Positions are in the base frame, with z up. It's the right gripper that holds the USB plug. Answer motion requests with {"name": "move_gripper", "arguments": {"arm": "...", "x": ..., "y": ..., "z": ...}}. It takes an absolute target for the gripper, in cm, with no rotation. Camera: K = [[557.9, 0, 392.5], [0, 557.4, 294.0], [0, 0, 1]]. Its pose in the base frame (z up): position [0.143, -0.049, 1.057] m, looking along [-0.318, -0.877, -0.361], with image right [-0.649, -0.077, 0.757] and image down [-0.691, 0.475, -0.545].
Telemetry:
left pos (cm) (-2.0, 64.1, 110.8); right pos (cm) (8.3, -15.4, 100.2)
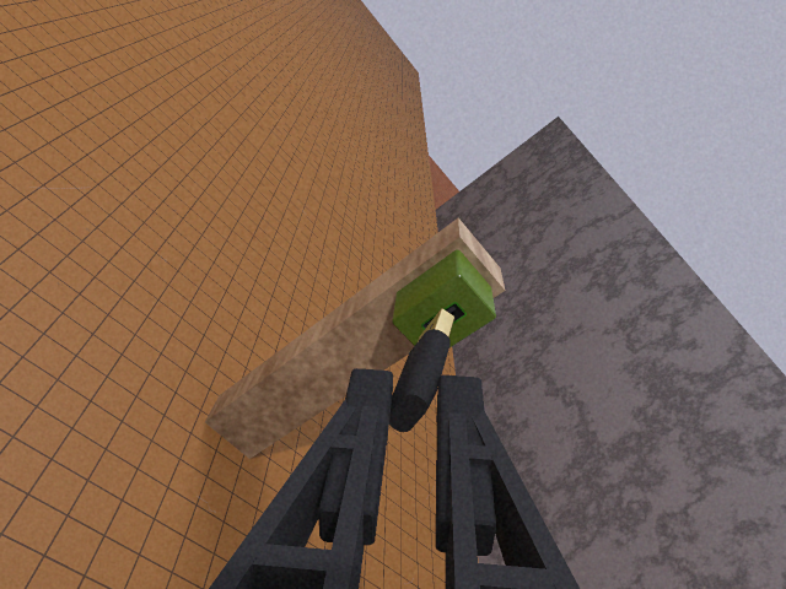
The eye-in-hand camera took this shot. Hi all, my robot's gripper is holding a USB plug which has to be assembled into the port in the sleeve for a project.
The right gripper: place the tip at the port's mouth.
{"name": "move_gripper", "arguments": {"arm": "right", "x": 8.1, "y": -16.0, "z": 100.3}}
